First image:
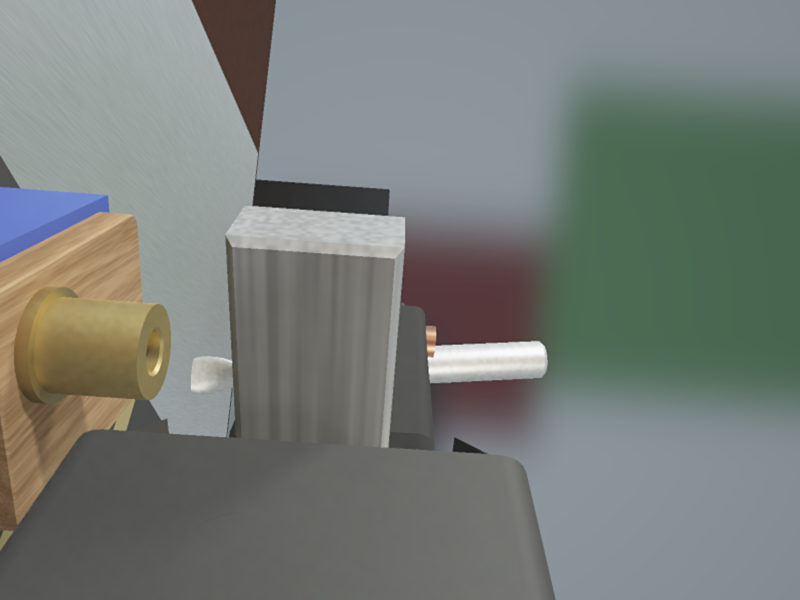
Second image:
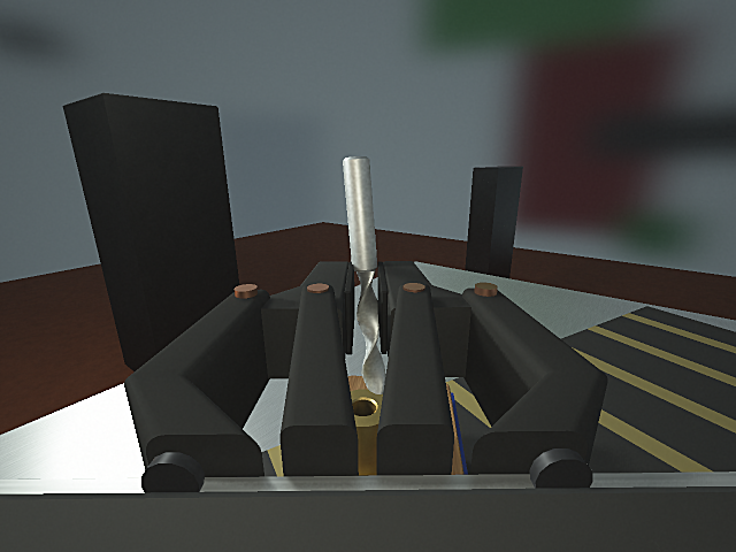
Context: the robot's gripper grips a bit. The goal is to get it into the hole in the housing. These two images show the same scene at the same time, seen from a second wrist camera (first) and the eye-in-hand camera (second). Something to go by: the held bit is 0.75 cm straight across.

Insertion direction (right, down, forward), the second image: [0.01, 0.95, 0.31]
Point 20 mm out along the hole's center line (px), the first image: (257, 358)
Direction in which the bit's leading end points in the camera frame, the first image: [-1.00, 0.04, -0.07]

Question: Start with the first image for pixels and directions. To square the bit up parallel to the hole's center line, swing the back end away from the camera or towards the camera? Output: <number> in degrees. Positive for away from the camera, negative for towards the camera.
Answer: -2.2
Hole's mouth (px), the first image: (155, 351)
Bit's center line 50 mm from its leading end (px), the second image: (361, 231)
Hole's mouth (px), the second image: (363, 406)
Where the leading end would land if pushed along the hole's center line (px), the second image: (375, 410)
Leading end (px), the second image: (375, 389)
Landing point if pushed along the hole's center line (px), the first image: (153, 373)
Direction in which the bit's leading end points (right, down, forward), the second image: [0.08, 0.97, 0.21]
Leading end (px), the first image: (193, 375)
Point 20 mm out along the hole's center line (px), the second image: (362, 352)
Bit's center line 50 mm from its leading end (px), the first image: (444, 363)

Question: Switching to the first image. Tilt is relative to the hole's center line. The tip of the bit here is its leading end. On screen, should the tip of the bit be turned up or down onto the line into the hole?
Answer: up

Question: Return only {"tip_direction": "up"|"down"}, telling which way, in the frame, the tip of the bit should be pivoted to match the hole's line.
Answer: {"tip_direction": "up"}

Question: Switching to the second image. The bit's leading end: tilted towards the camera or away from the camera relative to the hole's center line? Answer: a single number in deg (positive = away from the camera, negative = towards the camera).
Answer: -5.5
